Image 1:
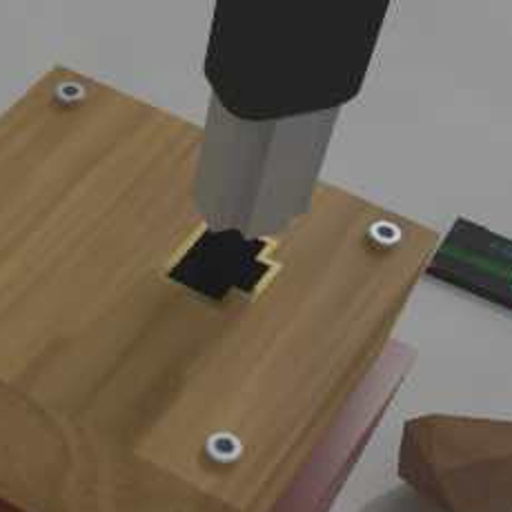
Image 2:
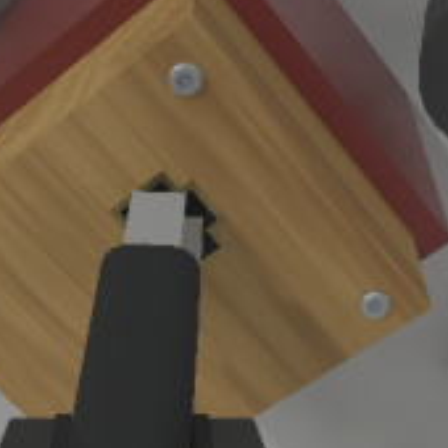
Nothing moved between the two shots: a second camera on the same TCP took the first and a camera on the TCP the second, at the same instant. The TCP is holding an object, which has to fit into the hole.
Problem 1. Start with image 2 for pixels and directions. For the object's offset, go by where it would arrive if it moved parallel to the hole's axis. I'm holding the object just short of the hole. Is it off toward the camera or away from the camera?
It's off toward the camera.
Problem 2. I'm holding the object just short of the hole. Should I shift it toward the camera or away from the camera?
I should shift it away from the camera.
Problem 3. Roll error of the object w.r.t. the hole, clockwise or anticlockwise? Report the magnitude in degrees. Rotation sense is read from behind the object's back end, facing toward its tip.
40.4 degrees clockwise
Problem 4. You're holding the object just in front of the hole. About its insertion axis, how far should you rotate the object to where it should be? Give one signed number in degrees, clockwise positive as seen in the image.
-40.4°
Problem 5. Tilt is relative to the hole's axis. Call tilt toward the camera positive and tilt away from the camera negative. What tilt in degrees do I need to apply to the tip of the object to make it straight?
-2.4°
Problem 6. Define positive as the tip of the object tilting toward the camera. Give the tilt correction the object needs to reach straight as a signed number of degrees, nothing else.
-2.4
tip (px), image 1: [247, 206]
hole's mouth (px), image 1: [217, 259]
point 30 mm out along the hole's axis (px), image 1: [292, 4]
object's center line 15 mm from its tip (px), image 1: [279, 82]
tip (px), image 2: [158, 232]
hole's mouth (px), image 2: [170, 229]
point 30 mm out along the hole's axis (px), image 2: [159, 354]
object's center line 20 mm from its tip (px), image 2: [147, 320]
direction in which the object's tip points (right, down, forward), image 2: [0.08, -0.59, 0.80]
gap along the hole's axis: 6.0 mm
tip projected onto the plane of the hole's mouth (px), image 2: [160, 210]
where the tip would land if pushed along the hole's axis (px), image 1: [234, 248]
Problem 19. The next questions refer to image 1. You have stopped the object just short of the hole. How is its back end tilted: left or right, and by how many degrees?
Left, 2.4°
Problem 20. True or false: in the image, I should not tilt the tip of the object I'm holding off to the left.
False
